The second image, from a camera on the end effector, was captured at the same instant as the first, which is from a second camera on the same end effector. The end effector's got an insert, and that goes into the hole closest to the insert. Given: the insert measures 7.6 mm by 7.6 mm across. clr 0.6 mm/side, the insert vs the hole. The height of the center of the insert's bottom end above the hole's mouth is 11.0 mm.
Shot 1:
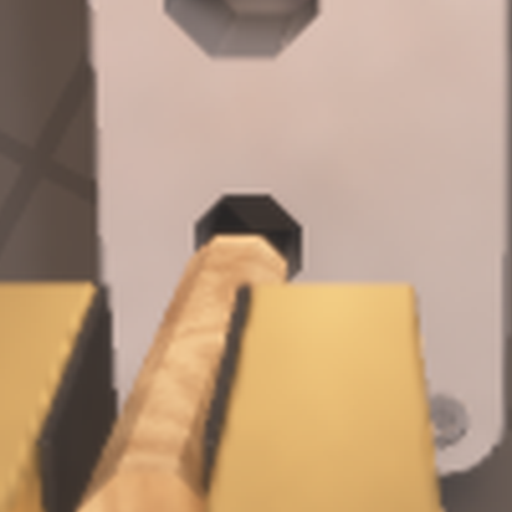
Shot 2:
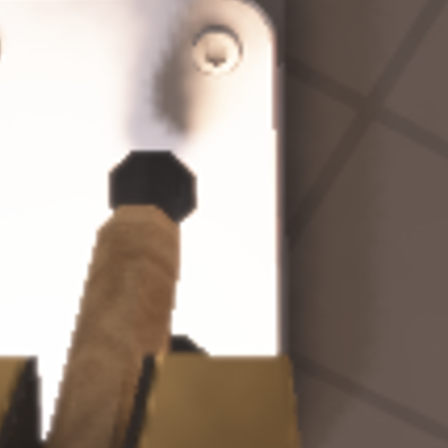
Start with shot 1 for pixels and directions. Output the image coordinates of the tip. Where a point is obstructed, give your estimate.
[238, 282]

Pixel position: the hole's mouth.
[248, 247]

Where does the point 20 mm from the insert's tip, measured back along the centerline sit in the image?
[209, 363]

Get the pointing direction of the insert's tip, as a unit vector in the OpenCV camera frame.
[0.00, -0.26, 0.97]

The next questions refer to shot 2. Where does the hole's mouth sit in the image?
[152, 191]

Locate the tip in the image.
[140, 243]

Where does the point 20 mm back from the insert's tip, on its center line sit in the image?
[118, 353]

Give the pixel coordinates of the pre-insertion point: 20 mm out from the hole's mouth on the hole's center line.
[133, 288]

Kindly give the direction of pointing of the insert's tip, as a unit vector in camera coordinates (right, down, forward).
[0.00, -0.49, 0.87]

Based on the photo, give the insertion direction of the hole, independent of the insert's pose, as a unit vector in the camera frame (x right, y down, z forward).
[0.00, -0.49, 0.87]

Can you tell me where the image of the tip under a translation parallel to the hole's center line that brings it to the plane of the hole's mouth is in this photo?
[150, 193]

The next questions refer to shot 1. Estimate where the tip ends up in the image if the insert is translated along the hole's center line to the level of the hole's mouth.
[251, 245]

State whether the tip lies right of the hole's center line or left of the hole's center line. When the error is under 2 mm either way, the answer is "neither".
neither
